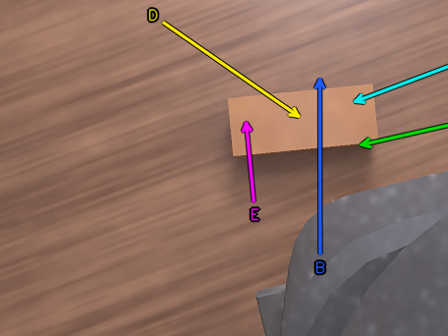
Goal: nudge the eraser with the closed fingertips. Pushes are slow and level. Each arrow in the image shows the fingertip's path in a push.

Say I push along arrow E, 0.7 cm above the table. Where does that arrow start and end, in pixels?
From (253, 201) to (246, 123)

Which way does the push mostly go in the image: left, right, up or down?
up

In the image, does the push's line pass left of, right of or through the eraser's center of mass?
Left of it

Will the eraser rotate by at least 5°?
Yes
